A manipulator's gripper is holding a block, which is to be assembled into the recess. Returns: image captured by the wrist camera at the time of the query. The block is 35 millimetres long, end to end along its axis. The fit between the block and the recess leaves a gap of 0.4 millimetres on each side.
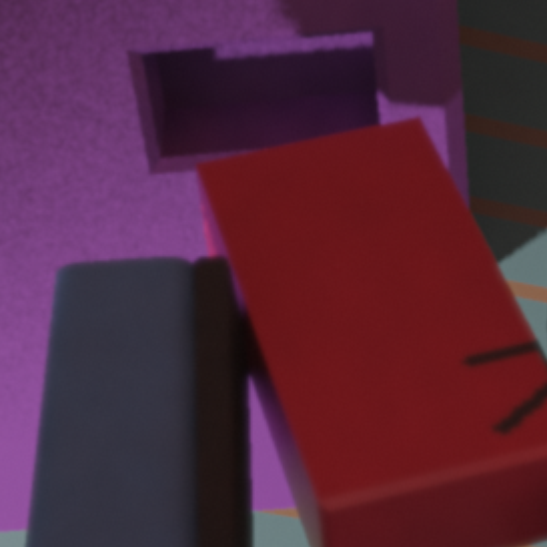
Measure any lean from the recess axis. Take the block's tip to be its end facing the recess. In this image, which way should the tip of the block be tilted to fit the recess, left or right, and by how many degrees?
Right, 14 degrees
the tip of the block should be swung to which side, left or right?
right
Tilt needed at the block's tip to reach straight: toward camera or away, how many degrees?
Away, 3°
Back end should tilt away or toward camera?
toward
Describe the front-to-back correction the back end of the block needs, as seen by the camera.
Leaning toward the camera
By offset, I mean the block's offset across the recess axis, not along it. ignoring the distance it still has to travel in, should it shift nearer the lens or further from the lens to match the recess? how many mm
nearer the lens, 2 mm
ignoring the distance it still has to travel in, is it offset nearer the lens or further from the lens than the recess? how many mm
further from the lens, 2 mm
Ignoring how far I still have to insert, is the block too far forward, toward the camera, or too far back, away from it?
It's too far back.
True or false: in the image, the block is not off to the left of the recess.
True
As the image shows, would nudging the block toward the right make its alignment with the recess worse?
Yes
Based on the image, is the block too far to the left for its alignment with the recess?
No
